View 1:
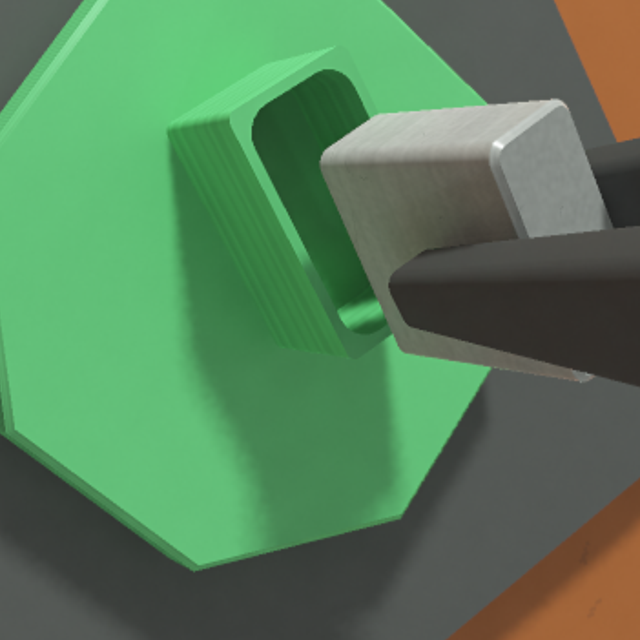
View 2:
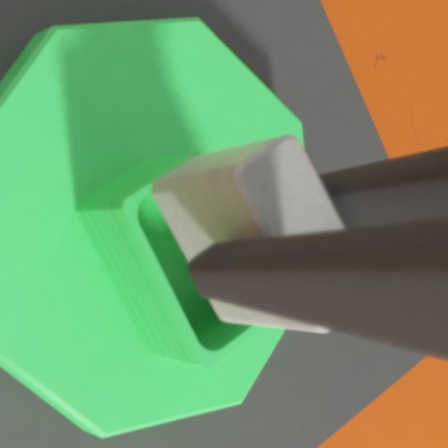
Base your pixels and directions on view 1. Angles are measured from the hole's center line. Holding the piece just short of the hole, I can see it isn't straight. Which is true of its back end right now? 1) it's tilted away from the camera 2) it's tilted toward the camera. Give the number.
1
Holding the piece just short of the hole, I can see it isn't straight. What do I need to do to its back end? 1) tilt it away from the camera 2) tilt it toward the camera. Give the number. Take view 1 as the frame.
2
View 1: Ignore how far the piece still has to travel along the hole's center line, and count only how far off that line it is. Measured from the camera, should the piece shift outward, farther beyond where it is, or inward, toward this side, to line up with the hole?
Inward
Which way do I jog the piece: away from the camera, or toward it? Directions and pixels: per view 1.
toward
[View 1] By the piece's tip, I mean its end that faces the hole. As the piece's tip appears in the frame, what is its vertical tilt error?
Tip tilted up
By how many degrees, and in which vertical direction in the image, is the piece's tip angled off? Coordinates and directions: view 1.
2° up
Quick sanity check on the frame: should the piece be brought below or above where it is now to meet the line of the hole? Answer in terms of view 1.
Above
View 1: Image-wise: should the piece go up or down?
Up
